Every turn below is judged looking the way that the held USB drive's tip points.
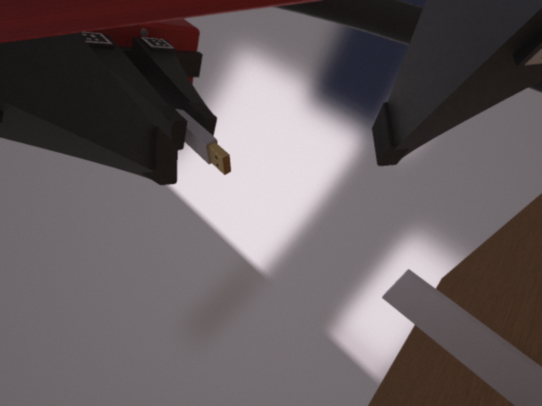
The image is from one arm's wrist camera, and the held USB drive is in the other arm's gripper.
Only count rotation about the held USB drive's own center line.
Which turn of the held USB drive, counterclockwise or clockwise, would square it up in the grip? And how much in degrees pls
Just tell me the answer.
counterclockwise, 19°
